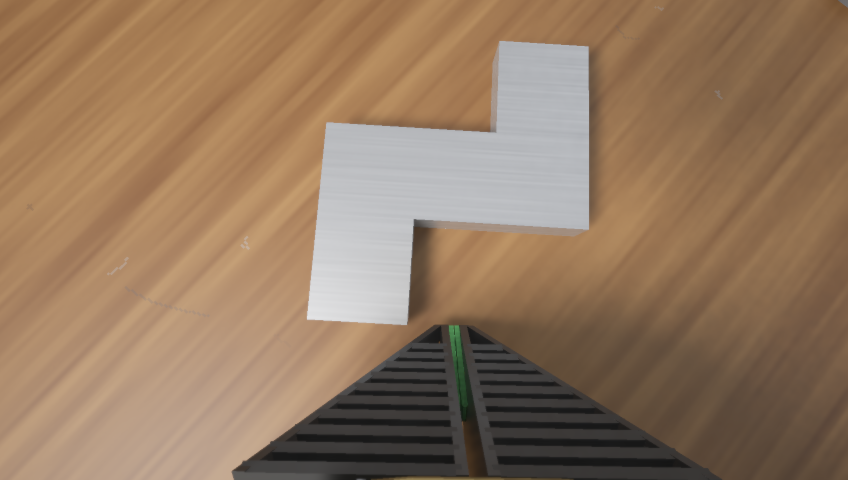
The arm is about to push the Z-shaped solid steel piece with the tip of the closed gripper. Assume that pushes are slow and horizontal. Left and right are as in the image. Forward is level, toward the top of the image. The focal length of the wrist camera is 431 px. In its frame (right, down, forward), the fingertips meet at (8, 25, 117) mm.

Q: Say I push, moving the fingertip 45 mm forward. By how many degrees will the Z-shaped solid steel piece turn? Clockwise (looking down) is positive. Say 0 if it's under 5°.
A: 0
